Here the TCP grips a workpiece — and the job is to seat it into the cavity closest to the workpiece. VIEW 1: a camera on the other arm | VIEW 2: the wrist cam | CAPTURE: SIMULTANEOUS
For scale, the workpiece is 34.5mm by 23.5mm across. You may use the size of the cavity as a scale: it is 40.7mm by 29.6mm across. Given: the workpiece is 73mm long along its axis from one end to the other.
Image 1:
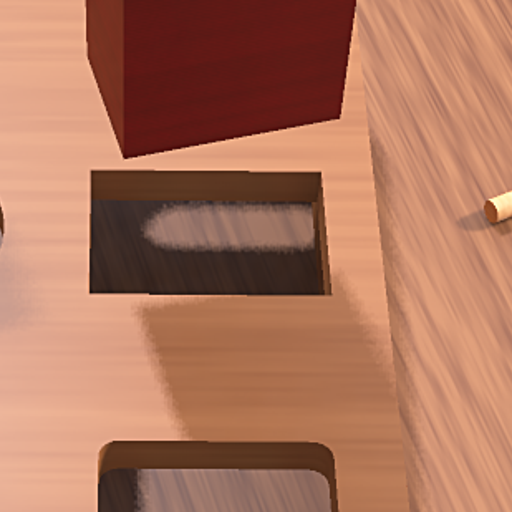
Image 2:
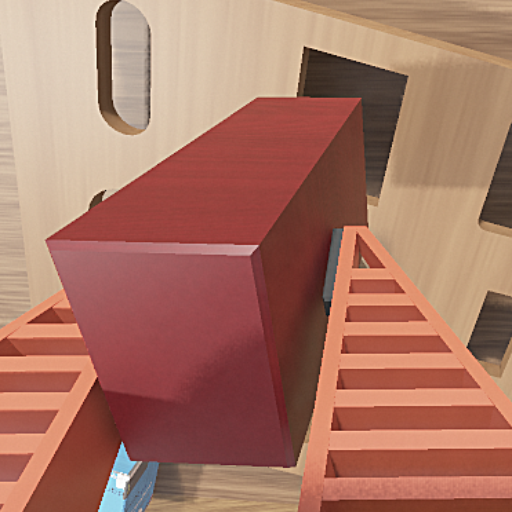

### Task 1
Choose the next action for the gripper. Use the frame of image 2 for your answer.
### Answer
Turn the workpiece 14.4° clockwise, as seen from its rear end. Then push it straight in.
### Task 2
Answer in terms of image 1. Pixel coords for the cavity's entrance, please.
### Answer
(208, 231)
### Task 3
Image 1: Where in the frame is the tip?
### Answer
(211, 91)
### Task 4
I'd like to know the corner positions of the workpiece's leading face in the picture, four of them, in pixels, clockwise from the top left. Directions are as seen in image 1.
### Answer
(93, 62), (291, 26), (333, 120), (127, 158)
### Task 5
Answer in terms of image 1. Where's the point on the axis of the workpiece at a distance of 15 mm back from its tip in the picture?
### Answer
(215, 13)
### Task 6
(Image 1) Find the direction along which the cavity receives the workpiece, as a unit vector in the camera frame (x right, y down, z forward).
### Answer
[-0.01, 0.54, 0.84]
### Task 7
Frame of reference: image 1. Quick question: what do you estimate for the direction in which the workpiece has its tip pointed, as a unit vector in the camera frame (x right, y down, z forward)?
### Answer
[0.01, 0.51, 0.86]
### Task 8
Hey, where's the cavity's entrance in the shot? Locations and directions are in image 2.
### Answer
(342, 131)
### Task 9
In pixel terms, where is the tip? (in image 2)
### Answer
(317, 169)
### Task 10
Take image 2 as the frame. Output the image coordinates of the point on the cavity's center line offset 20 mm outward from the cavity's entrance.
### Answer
(326, 151)
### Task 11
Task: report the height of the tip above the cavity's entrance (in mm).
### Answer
30.7 mm
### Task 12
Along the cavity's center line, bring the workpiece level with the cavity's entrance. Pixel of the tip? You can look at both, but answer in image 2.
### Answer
(344, 136)
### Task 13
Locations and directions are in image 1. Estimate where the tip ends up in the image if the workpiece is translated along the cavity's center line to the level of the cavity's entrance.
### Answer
(201, 234)
